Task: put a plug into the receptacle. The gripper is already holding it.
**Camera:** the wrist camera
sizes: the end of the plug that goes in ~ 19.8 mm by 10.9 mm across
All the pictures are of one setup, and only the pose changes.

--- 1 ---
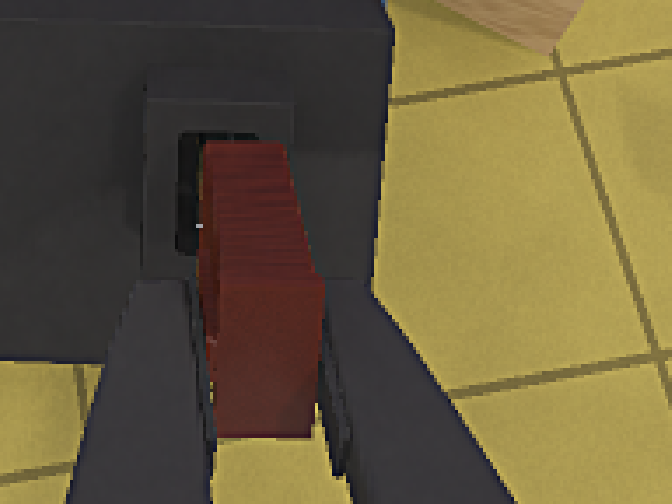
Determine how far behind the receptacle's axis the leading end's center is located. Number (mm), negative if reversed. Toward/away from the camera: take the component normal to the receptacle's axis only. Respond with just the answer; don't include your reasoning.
-3.0

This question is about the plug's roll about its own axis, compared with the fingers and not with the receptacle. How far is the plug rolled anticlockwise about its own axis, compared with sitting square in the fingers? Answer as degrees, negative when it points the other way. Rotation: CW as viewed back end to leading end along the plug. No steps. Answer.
0

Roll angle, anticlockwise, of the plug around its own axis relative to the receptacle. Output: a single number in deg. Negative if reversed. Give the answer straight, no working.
0

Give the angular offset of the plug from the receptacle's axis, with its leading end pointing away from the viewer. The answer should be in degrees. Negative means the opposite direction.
-3
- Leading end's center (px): (241, 203)
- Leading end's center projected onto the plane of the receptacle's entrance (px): (237, 174)

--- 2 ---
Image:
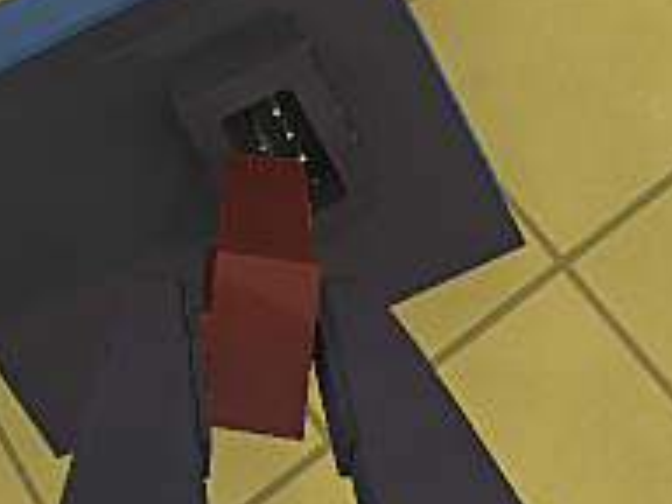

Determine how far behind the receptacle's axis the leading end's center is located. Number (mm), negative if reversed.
2.5

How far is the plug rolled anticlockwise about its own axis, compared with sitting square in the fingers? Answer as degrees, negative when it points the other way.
-4

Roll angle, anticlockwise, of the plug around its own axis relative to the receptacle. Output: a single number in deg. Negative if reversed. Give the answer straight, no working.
-32

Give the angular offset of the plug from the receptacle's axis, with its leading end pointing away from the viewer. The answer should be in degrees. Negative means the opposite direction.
9
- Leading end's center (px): (258, 222)
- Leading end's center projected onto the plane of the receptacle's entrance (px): (248, 185)

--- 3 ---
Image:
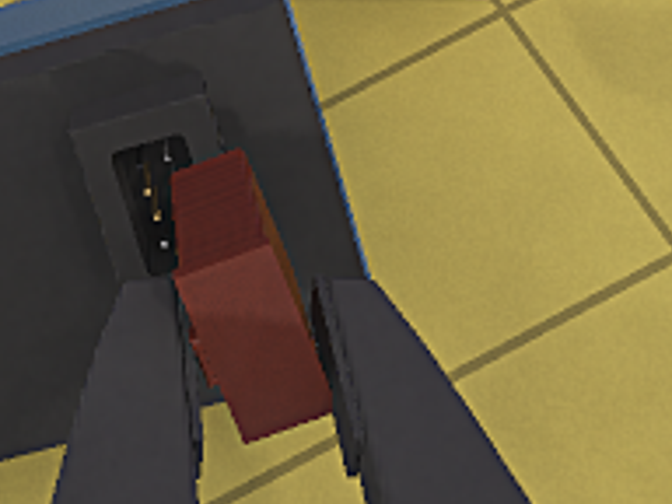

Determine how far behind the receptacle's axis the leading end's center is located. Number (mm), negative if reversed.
-1.3

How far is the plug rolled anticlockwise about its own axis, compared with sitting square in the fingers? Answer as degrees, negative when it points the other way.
23

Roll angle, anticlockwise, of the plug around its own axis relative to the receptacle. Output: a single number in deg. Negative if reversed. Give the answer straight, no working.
5

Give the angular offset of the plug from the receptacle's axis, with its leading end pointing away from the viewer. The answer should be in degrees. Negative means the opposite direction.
0
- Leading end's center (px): (231, 224)
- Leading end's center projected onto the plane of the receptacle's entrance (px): (224, 190)

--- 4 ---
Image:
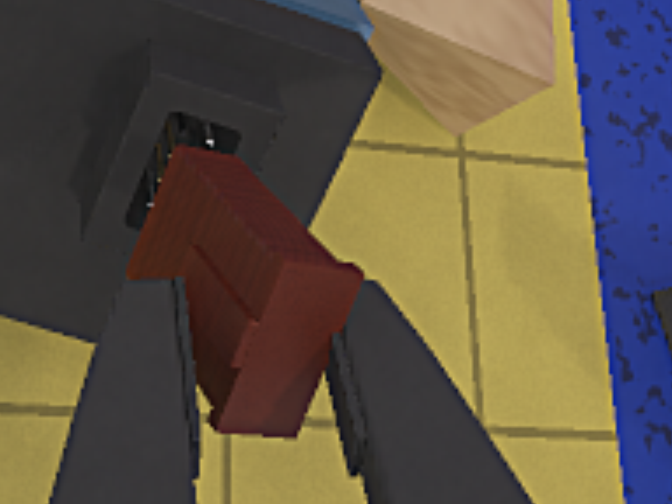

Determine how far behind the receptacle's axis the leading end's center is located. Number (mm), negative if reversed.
-1.9

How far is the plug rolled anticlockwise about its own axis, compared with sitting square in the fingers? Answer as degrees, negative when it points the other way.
-22

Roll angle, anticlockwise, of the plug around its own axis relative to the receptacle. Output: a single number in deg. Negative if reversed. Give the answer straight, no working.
-2
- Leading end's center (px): (182, 215)
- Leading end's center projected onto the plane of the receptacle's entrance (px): (174, 169)

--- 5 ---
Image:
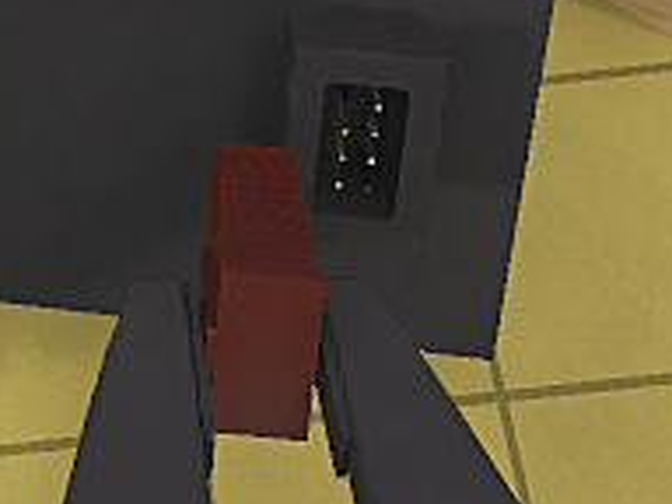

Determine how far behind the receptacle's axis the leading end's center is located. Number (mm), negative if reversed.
4.1

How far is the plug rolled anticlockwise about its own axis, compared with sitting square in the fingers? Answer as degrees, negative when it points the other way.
-2

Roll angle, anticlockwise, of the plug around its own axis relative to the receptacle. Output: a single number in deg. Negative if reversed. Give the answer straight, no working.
0

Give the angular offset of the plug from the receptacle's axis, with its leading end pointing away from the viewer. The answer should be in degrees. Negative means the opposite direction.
-1
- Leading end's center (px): (248, 208)
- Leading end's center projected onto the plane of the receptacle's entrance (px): (247, 188)

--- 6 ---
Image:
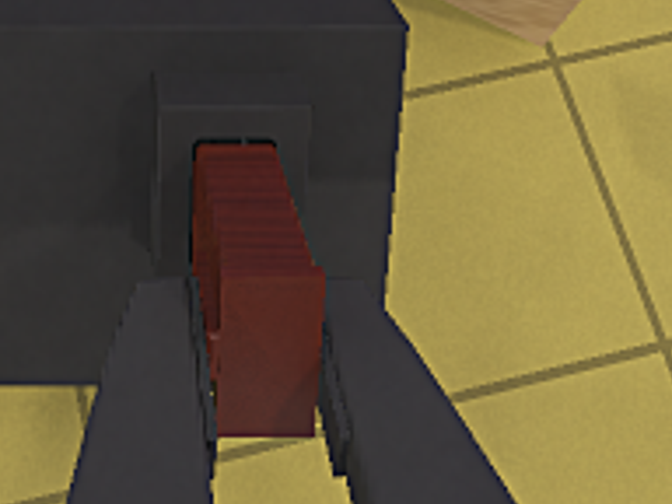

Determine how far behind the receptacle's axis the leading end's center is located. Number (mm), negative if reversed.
0.0

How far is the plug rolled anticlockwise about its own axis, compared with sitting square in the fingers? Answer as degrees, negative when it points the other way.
0

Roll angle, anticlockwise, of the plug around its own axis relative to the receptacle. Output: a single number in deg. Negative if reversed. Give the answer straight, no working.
0

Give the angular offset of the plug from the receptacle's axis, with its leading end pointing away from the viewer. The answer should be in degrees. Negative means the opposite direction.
0
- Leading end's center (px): (233, 208)
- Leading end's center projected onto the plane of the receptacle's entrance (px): (232, 203)

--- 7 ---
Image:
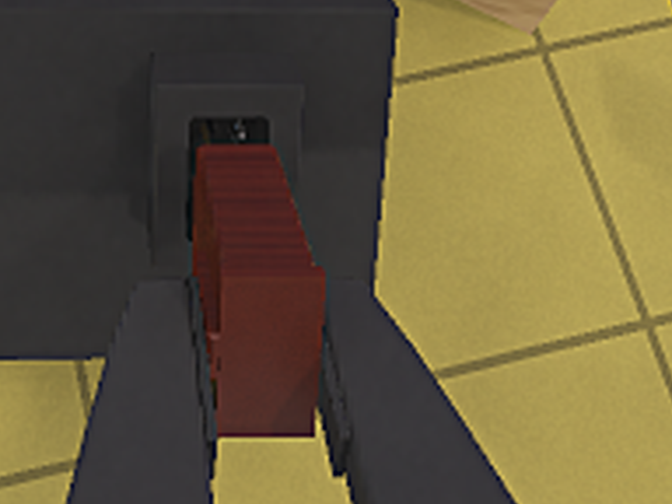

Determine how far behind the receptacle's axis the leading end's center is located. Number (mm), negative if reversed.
0.1

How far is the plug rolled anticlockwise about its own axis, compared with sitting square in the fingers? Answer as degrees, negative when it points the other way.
0

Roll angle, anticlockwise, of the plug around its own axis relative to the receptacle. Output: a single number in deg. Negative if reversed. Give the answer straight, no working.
0

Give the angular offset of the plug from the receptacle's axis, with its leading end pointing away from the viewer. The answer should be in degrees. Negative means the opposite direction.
0
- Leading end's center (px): (233, 208)
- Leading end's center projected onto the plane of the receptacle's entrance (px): (226, 181)
